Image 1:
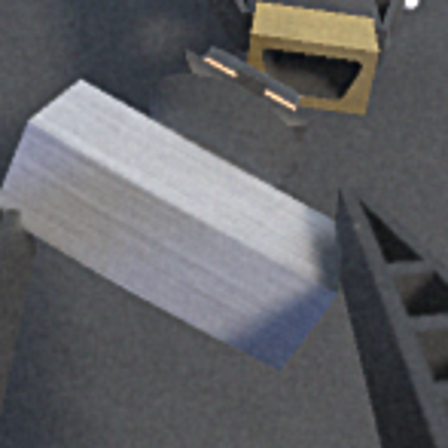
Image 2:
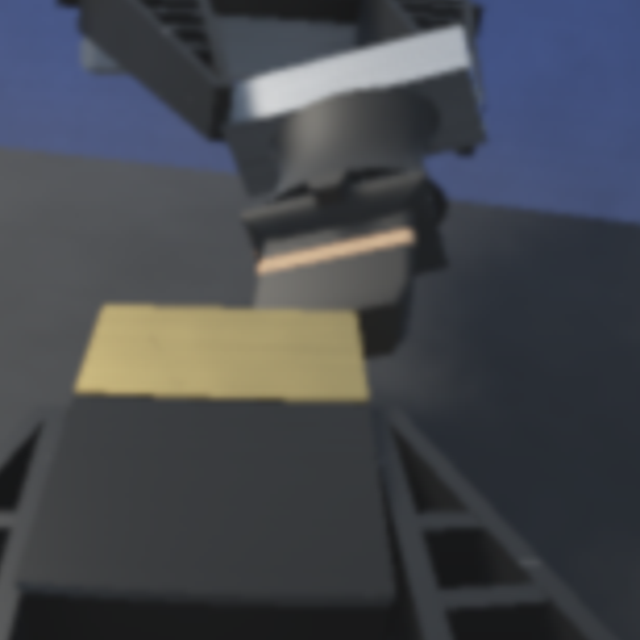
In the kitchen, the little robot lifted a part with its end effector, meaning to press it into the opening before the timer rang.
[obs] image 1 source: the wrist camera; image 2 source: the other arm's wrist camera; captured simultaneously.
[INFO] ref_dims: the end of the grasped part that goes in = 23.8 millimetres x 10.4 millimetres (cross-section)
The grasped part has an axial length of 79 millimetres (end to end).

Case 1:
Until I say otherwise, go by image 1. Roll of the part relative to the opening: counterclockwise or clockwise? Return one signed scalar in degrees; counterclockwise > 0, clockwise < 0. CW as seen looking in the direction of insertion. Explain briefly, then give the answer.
Across its tip, its midline runs from (213, 65) to (284, 104)
Matched to the opening, that would run from (209, 77) to (288, 92)
So it's rolled about 19° clockwise
So: -19

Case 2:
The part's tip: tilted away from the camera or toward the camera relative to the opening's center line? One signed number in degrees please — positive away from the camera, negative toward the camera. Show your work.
Tip at (248, 84)
50 mm back along its center line: (203, 170)
If it were straight, that would be at (225, 219)
The difference has a component of 42.7 px toward the camera
At about 4.47 px/mm, that's 42.7 / 4.47 = 9.6 mm
Its tail end leans asin(9.6 / 50) = 11° that way, so its tip points away from the camera
So: 11

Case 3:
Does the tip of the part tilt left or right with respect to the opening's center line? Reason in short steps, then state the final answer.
Tip at (248, 84)
50 mm back along its center line: (203, 170)
If it were straight, that would be at (225, 219)
The difference has a component of 25.3 px left
At about 5.64 px/mm, that's 25.3 / 5.64 = 4.5 mm
Its tail end leans asin(4.5 / 50) = 5° that way, so its tip points right
So: Right

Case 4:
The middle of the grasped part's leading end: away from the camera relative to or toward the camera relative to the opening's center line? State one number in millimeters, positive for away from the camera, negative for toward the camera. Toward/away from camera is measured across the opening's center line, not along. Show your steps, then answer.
Image 1: tip at (248, 84), opening at (309, 75)
Image 2: tip at (337, 339), opening at (228, 371)
Let g be the gap along the axis, d the offset away from image 1's camera, and s the offset to the right in image 1
s ≈ -14.6 mm
In image 1 it looks 2.4 mm out along the axis: 0.47 g + 0.88 d + 0.08 s = 2.4
In image 2 it looks 5.5 mm out along the axis: 0.52 g - 0.85 d = 5.5
Solving: g = 9.2 mm, d = -0.9 mm
So: -0.9
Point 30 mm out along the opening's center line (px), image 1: (308, 142)
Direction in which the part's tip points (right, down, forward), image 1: [0.23, -0.27, 0.94]
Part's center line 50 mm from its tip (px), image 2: (352, 159)
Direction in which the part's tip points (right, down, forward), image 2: [-0.14, 0.54, -0.83]
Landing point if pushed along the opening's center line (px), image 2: (341, 373)
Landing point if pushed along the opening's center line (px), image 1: (251, 67)

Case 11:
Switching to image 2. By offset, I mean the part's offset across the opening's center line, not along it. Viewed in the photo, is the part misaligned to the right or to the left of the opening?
Right

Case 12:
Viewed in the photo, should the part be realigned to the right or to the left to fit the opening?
Left
